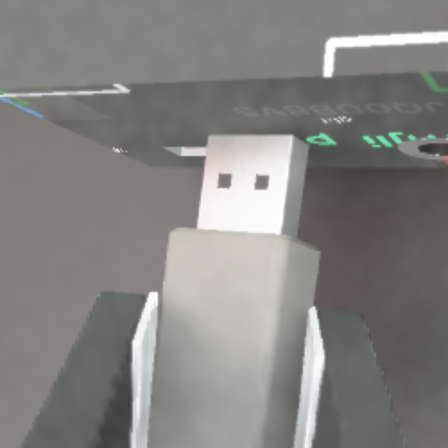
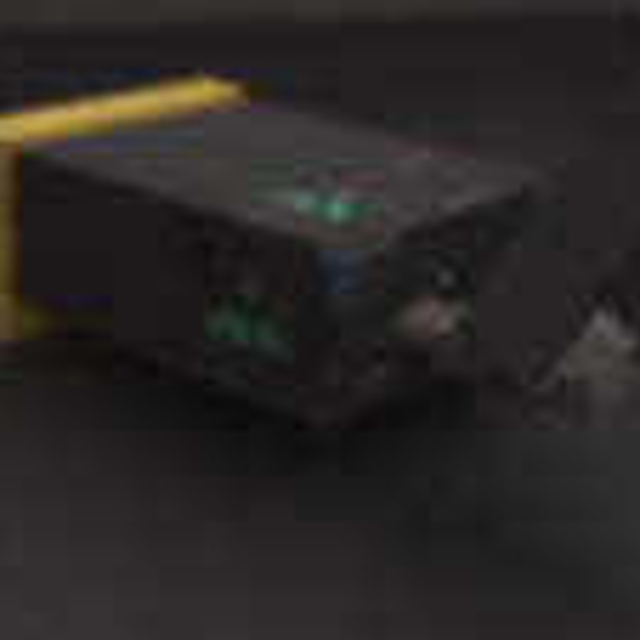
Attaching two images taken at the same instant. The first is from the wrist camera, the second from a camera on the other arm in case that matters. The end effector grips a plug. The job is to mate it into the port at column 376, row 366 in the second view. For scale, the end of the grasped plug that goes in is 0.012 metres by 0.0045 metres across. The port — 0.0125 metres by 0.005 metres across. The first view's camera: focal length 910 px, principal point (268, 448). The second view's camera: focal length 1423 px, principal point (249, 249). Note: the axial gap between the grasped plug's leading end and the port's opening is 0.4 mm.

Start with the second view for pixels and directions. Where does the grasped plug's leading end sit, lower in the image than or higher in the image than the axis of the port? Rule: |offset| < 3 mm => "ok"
higher

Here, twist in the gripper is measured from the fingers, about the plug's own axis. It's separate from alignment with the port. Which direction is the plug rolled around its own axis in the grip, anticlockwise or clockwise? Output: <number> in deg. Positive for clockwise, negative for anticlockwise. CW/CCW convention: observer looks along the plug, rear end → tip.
-32

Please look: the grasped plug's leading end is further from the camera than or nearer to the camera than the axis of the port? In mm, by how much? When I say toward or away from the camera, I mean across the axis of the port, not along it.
further, 6 mm

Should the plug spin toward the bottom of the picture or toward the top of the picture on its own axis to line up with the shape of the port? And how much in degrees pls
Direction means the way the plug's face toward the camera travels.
up, 6 deg

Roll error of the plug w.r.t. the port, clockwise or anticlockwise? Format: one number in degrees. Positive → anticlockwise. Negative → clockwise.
+6

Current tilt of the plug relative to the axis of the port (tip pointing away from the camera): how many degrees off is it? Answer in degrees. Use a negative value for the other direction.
+3

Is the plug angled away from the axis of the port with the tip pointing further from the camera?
yes
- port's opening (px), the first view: (211, 151)
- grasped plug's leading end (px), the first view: (258, 138)
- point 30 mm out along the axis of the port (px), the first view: (194, 374)
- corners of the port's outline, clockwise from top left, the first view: (161, 146), (246, 146), (261, 155), (179, 155)
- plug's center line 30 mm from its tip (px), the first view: (226, 382)
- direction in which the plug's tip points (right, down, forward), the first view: [0.13, -0.99, -0.09]
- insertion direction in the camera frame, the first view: [0.08, -0.99, -0.10]
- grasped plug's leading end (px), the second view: (411, 318)
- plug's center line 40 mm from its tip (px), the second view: (575, 372)
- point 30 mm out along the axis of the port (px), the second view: (499, 411)
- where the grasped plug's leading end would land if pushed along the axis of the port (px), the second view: (409, 317)
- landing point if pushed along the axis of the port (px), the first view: (258, 134)
